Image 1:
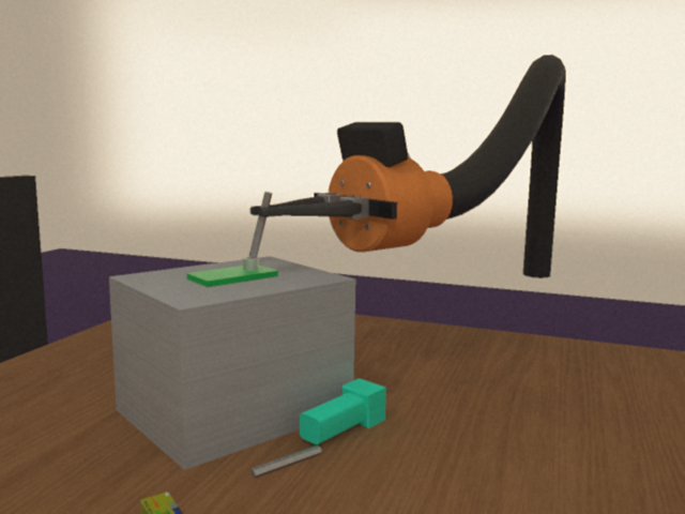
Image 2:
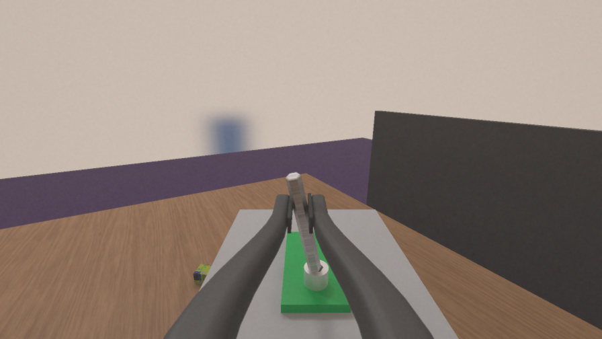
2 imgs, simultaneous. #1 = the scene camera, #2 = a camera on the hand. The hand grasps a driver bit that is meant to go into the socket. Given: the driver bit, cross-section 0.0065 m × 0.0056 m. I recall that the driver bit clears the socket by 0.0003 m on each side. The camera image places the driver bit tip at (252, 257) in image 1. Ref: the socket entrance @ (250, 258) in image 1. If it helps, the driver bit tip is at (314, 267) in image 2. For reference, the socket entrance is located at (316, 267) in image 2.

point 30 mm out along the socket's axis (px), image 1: (250, 219)
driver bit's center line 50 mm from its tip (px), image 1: (267, 195)
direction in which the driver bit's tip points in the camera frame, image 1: [-0.26, 0.94, 0.23]
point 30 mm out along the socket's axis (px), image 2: (317, 213)
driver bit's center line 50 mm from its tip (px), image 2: (294, 181)
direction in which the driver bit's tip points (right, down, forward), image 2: [0.19, 0.88, 0.43]
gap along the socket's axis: 0.8 mm
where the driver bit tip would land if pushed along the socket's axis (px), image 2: (314, 269)
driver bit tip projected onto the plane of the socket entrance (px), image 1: (252, 258)
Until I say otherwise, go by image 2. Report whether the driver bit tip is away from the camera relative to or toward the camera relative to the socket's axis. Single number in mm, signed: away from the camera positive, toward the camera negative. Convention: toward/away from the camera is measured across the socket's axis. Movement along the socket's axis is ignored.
-1.5
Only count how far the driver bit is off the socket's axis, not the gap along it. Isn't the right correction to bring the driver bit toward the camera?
No
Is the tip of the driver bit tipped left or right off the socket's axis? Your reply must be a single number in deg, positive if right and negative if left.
11
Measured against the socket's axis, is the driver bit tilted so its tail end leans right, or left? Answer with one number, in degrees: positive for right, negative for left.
-11
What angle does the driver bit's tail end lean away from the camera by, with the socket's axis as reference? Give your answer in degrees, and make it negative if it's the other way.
-10
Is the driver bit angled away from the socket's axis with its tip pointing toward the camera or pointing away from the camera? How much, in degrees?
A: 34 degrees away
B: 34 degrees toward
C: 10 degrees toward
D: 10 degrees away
D
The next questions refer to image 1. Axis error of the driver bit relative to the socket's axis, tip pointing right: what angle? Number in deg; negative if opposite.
-14
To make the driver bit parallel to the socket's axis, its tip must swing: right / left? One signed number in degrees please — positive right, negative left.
14
